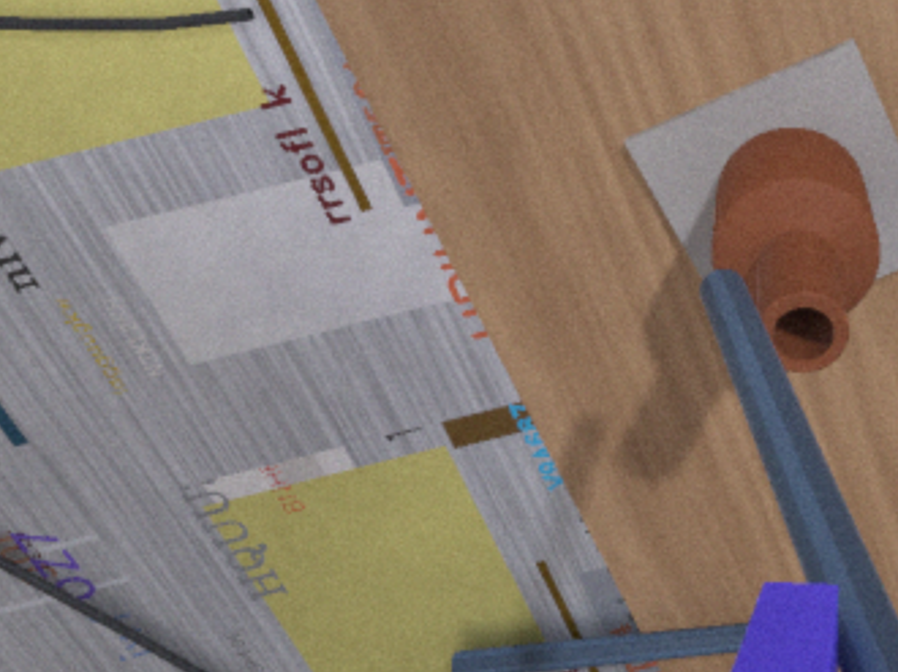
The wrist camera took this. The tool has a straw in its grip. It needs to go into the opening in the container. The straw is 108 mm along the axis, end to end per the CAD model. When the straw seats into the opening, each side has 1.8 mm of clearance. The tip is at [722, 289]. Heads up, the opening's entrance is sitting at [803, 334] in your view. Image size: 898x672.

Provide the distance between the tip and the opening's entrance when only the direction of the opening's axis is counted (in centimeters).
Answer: 0.11
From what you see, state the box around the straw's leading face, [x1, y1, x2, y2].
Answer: [699, 268, 744, 308]
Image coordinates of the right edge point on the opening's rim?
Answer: [834, 333]
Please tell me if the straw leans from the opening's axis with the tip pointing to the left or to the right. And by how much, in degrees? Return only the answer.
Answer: 12 degrees left
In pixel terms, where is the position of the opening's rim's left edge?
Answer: [772, 335]
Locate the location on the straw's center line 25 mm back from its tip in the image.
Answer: [749, 355]
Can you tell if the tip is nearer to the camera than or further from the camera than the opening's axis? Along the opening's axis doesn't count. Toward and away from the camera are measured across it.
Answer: nearer
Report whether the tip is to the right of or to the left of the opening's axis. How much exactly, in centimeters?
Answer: 1.57 cm left
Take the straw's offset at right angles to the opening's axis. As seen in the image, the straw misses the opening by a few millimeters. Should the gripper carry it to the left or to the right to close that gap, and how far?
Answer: To the right, 15.7 mm
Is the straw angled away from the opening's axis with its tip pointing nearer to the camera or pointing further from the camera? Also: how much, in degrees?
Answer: 1 degree nearer
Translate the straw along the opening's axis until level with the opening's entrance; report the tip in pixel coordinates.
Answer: [722, 286]
